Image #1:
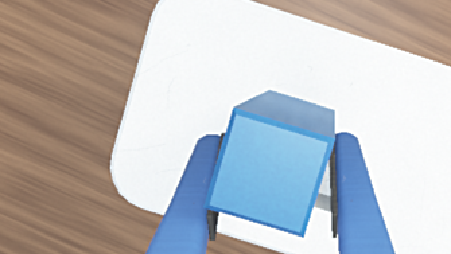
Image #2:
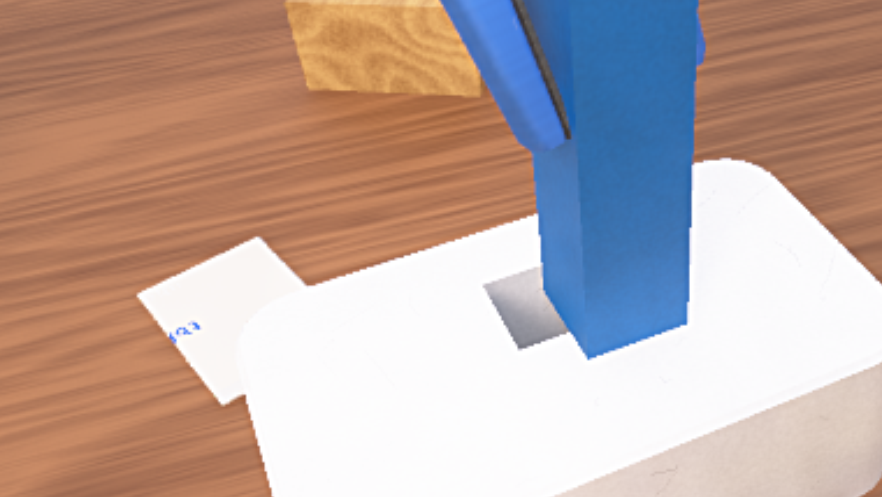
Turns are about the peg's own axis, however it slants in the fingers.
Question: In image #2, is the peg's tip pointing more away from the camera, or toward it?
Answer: away

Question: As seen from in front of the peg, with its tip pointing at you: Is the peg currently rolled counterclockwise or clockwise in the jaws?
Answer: counterclockwise

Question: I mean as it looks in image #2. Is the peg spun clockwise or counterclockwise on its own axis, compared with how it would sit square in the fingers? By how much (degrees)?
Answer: clockwise, 18 degrees
